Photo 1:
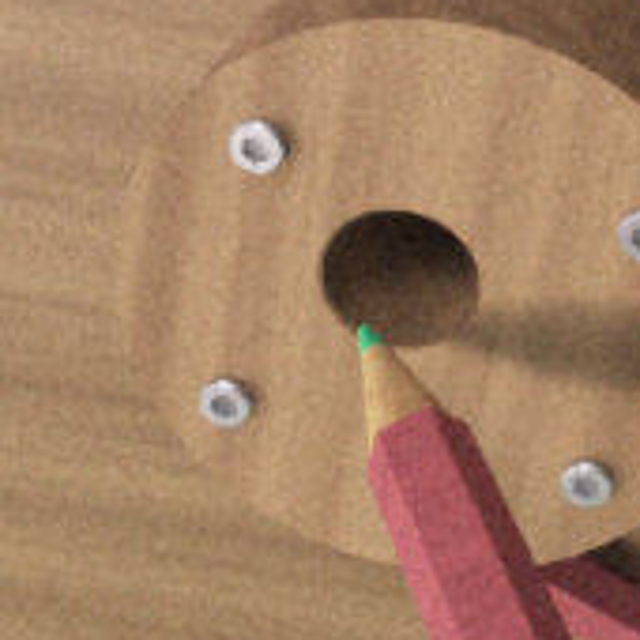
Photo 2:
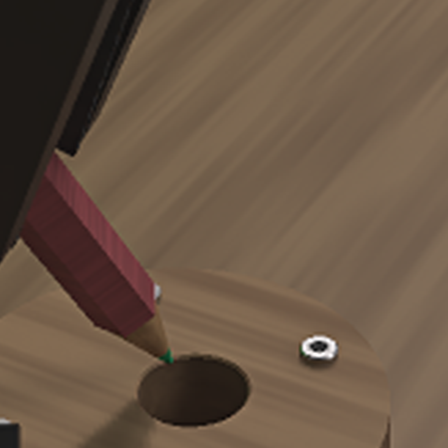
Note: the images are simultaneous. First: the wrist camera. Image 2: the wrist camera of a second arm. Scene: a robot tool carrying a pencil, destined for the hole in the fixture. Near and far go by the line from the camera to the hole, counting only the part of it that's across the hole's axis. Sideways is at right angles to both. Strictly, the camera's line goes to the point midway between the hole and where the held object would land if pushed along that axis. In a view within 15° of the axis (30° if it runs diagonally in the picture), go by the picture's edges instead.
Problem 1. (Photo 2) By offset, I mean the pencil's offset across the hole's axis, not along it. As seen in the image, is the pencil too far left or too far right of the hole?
Too far left

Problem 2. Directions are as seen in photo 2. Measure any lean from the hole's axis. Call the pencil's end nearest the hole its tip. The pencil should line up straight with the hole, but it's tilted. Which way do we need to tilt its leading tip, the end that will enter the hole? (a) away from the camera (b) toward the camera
b

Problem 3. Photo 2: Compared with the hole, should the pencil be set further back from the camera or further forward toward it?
Further forward

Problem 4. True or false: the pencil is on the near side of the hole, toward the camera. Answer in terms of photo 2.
False

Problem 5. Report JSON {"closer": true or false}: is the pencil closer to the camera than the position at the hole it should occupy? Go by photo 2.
{"closer": false}

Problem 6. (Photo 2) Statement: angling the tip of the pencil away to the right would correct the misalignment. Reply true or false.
false

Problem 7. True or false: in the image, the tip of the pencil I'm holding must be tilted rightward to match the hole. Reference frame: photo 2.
False

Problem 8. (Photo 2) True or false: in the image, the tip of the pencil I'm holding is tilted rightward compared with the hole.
True
